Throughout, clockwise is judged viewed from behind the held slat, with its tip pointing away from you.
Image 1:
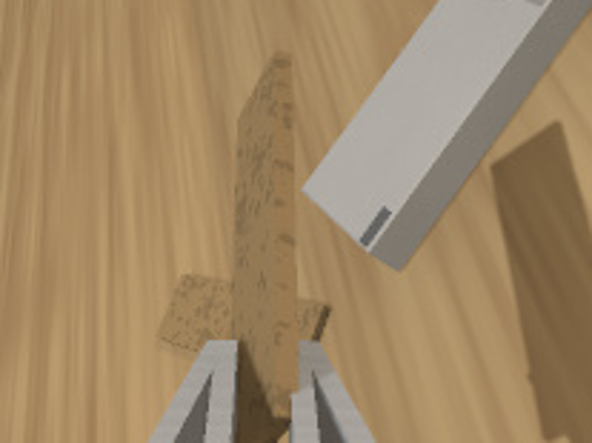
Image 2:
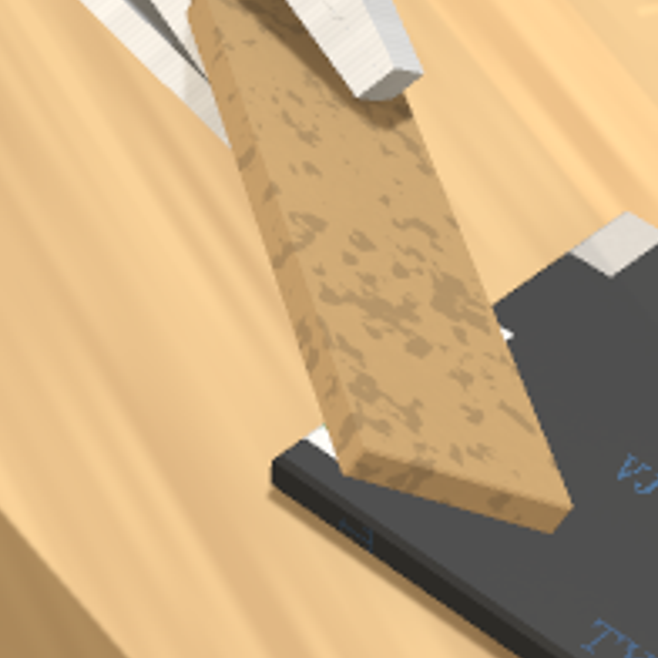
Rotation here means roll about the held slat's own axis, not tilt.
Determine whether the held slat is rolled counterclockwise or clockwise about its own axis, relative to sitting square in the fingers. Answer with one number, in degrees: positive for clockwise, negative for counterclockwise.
20
